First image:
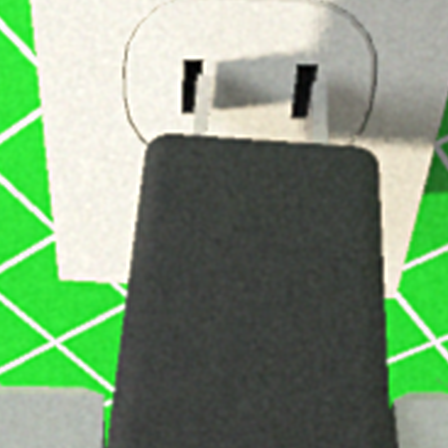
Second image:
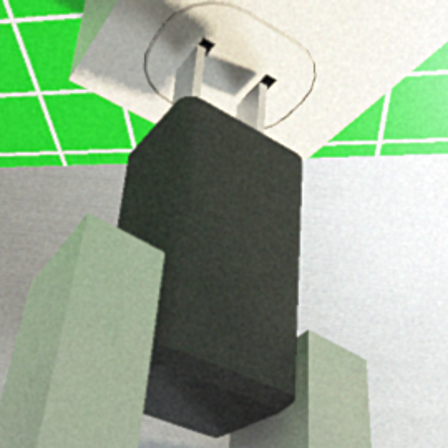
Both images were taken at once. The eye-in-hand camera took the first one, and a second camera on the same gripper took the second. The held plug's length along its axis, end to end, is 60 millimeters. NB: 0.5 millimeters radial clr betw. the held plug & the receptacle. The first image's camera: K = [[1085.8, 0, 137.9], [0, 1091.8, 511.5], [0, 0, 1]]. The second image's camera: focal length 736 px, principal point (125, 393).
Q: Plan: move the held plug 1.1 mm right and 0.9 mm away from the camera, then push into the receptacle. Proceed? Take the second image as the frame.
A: Yes. It's already straight, so go ahead.

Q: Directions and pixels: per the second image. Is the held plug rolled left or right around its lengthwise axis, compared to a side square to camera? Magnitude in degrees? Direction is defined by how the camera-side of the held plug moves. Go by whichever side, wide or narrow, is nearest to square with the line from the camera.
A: right, 32.4 degrees

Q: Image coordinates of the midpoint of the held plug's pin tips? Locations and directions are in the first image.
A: (259, 101)

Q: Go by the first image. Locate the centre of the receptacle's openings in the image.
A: (247, 89)

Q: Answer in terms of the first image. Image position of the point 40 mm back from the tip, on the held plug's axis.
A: (246, 376)

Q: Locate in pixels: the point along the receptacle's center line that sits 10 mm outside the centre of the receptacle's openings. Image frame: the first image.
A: (244, 148)

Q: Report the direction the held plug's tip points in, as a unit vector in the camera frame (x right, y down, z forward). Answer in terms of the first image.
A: [0.09, -0.84, 0.54]

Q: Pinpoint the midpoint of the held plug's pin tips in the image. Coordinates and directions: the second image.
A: (221, 76)

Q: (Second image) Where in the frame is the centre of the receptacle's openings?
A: (228, 73)

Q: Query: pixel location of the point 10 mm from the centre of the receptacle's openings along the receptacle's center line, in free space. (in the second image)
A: (224, 118)

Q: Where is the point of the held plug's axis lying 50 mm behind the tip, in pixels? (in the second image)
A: (196, 338)

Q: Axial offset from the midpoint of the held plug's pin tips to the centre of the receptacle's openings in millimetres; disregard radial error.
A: 1.8 mm

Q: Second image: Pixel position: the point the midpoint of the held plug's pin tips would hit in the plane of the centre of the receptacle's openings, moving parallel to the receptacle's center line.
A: (222, 69)

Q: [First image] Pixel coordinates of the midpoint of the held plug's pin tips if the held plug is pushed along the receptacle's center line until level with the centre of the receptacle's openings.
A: (260, 91)
